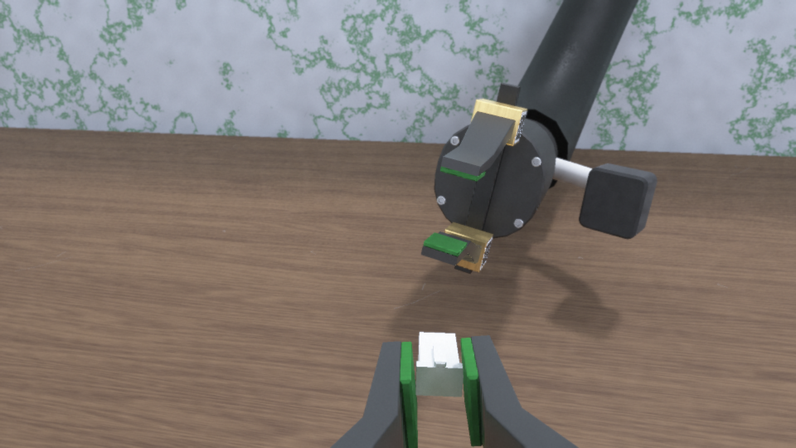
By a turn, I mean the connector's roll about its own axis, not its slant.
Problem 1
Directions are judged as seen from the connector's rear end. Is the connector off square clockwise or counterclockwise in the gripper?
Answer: Clockwise

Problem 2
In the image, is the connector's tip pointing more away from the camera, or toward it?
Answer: Away
